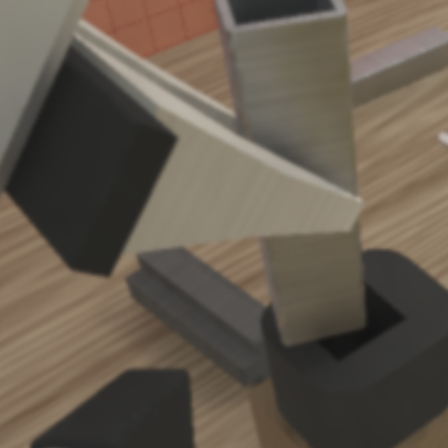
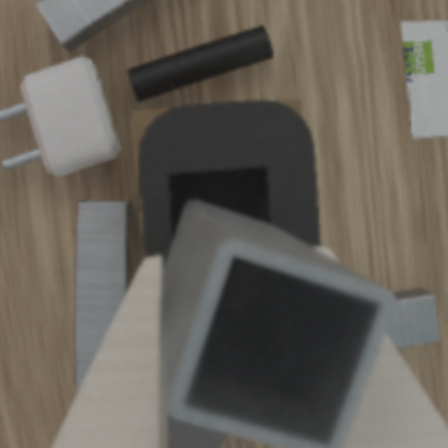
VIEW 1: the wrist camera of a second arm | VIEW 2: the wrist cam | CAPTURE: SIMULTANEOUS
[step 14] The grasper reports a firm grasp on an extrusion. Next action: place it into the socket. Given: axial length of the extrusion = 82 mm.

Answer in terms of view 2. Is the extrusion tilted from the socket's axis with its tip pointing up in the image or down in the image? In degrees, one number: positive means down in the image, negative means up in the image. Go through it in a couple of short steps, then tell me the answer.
Tip at (218, 258)
50 mm back along its center line: (246, 301)
If it were straight, that would be at (231, 293)
The difference has a component of 7.8 px down in the image
At about 6.85 px/mm, that's 7.8 / 6.85 = 1.1 mm
Its rear end leans asin(1.1 / 50) = 1° that way, so its tip points up in the image
So: -1

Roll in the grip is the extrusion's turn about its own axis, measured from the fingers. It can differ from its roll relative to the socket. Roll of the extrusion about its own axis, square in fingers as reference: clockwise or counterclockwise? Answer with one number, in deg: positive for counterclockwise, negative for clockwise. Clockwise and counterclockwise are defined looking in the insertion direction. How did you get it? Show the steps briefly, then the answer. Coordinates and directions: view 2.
Across its tip, its midline runs from (203, 303) to (233, 212)
Square in the fingers, that would run from (221, 305) to (215, 210)
So it's rolled about 22° clockwise
So: -22

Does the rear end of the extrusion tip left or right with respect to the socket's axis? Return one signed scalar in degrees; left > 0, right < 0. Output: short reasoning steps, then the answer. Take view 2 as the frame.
Tip at (218, 258)
50 mm back along its center line: (246, 301)
If it were straight, that would be at (231, 293)
The difference has a component of 15.7 px right
At about 6.91 px/mm, that's 15.7 / 6.91 = 2.3 mm
Its rear end leans asin(2.3 / 50) = 3° that way, so its tip points left
So: -3

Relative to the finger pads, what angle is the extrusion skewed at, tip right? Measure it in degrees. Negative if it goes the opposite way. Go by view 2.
-6

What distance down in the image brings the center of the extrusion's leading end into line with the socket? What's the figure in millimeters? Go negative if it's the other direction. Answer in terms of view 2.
-7.5

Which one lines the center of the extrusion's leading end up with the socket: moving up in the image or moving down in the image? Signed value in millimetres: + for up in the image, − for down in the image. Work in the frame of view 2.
+7.5

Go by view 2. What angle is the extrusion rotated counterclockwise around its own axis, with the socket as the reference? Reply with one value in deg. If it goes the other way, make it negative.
-23

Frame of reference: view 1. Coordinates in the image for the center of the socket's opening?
(346, 315)

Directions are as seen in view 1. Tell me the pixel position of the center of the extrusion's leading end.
(316, 305)

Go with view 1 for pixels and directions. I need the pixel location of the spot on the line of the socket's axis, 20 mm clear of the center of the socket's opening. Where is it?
(341, 257)

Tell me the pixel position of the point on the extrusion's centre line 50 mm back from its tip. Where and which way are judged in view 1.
(295, 140)

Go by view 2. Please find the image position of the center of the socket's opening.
(220, 219)

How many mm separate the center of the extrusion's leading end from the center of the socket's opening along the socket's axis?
7.5 mm

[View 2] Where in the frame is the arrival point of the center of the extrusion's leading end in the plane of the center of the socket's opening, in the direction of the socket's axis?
(216, 254)

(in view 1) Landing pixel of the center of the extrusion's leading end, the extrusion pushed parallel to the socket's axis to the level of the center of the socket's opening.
(319, 326)
